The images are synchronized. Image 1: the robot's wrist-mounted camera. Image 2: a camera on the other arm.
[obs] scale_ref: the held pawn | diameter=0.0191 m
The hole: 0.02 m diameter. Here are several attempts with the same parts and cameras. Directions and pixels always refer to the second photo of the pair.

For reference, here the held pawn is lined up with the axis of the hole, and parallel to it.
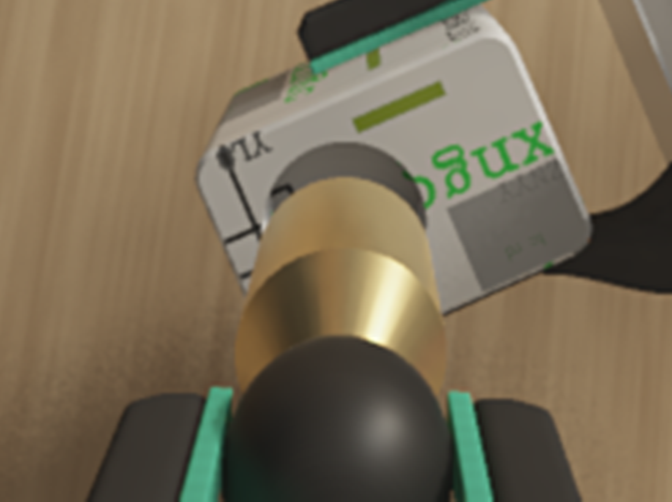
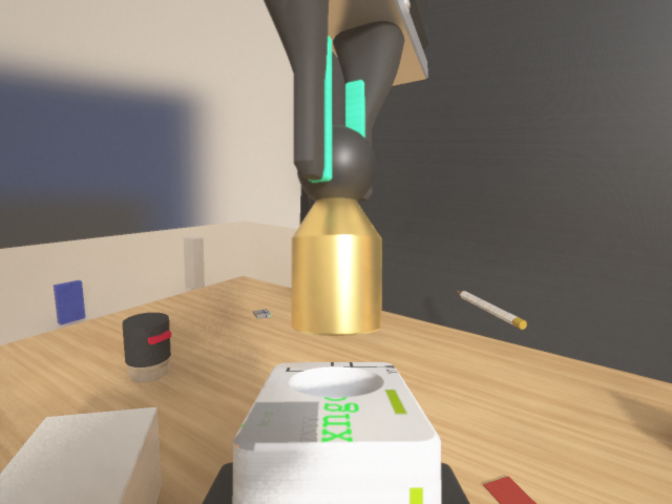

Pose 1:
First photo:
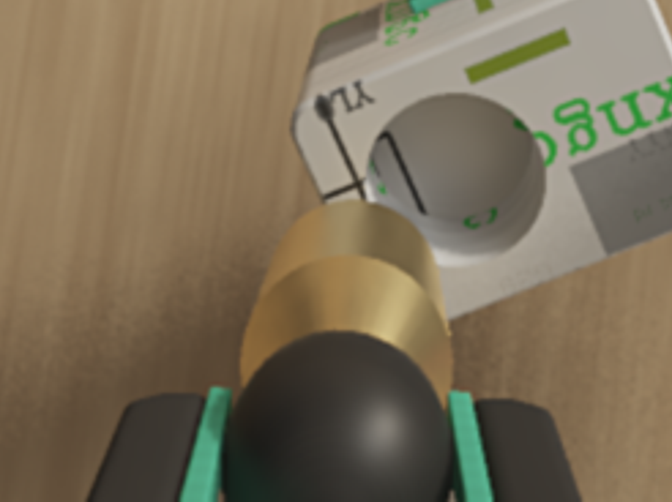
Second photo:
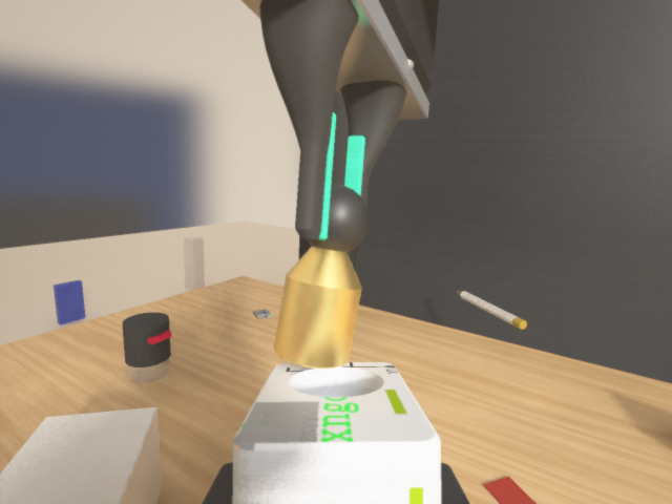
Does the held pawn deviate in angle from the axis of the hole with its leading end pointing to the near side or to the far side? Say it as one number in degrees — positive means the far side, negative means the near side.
5
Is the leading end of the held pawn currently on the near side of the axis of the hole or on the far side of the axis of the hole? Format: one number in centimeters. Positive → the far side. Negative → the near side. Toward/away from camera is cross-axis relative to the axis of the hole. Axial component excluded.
1.49
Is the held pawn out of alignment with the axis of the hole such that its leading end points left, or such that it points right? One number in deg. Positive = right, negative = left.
-10
